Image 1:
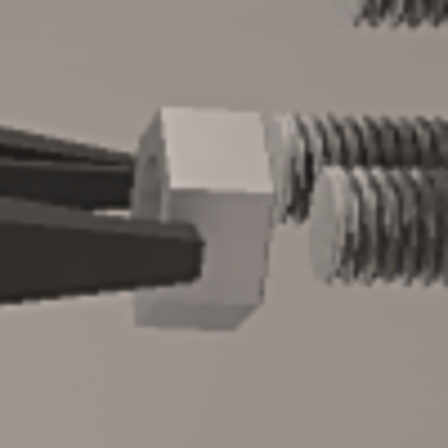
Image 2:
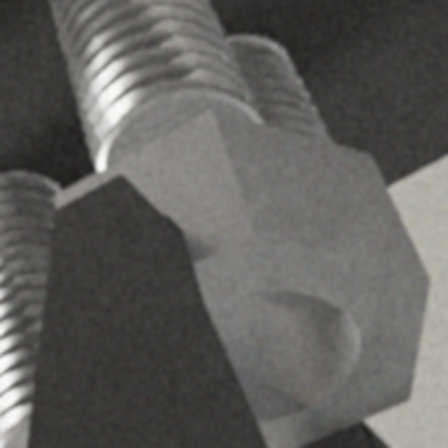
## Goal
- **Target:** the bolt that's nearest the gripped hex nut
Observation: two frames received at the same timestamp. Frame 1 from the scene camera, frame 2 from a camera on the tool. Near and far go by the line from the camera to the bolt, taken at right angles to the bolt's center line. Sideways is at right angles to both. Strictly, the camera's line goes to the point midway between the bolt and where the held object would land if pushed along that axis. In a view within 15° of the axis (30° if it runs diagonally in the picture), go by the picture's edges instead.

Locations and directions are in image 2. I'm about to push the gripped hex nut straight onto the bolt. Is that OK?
Yes. It's lined up and straight, so slide it straight on.
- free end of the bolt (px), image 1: (322, 225)
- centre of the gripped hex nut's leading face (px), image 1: (250, 224)
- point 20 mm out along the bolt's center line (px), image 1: (120, 222)
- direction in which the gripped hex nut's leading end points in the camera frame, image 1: [1.00, 0.05, 0.08]
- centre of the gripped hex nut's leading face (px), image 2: (209, 233)
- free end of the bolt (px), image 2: (183, 159)
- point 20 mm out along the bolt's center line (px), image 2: (268, 394)
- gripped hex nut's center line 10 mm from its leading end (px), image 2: (249, 359)
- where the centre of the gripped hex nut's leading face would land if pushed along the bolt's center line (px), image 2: (182, 159)
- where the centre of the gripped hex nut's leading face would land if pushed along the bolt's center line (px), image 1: (322, 225)
